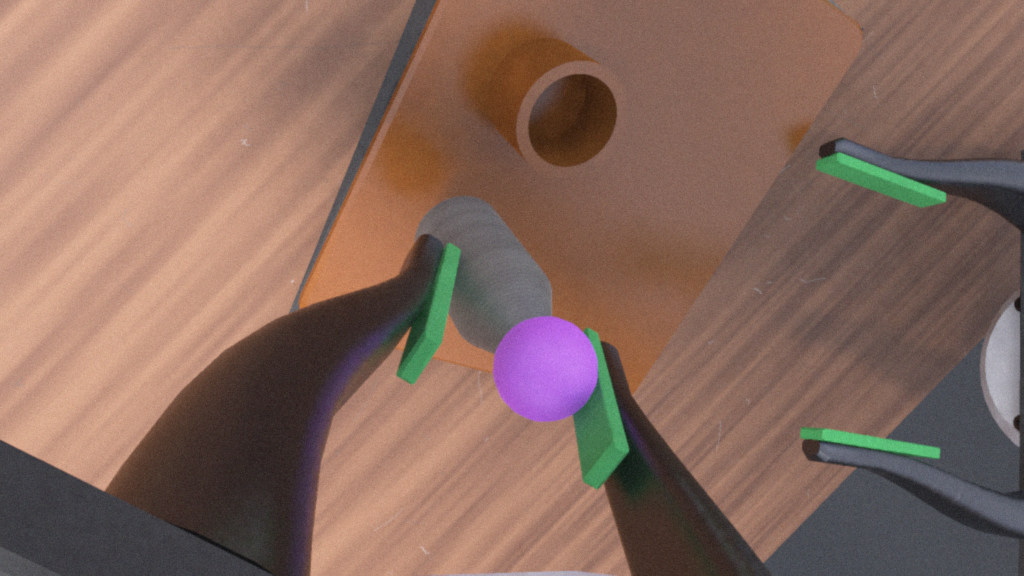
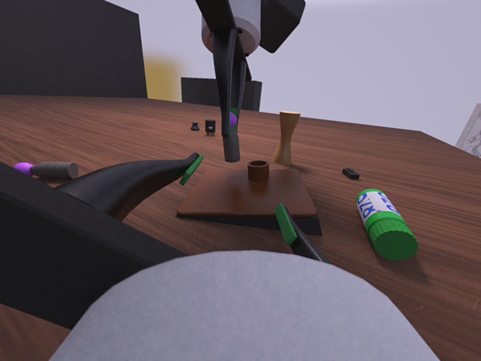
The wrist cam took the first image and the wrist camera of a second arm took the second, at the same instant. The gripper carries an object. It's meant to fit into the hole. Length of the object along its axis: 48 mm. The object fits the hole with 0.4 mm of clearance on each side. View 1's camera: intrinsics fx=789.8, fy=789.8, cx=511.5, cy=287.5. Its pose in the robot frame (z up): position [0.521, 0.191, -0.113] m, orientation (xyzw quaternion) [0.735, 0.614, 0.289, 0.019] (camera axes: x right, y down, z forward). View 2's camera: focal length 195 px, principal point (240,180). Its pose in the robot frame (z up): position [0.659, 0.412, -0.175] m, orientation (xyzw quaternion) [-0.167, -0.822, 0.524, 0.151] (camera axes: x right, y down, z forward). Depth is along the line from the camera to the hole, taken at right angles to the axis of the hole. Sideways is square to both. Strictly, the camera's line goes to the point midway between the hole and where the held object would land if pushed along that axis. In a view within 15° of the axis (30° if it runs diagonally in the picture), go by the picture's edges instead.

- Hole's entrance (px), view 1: (573,121)
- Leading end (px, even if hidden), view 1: (457,236)
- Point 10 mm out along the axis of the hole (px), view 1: (597,141)
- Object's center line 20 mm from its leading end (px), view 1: (495,292)
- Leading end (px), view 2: (232,160)
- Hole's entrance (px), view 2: (258,163)
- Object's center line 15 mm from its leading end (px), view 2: (231,146)
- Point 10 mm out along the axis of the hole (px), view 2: (257,153)
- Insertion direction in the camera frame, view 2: [0.06, 0.92, 0.39]
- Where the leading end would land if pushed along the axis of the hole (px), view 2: (232,160)
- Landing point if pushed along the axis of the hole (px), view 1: (456,234)

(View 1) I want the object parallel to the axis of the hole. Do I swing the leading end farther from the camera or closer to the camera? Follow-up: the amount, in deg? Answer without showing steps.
1° farther

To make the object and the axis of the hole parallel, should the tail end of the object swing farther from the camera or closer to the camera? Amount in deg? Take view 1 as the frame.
1° closer

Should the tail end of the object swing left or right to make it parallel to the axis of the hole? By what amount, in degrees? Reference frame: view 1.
0°

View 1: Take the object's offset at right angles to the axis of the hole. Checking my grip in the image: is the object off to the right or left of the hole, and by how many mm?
Left, 29 mm

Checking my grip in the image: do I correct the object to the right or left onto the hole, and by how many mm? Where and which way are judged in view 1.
Right, 29 mm

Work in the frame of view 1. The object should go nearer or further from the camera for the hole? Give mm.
Nearer, 1 mm.
